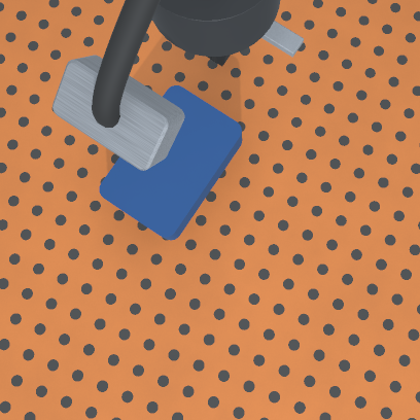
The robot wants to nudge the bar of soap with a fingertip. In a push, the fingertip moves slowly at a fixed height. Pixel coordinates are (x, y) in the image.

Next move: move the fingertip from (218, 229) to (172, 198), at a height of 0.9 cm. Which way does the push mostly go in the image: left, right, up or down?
left

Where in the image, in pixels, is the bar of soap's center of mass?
(173, 163)

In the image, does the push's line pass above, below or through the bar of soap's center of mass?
Below it

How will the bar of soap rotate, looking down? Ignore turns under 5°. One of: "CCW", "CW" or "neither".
CW
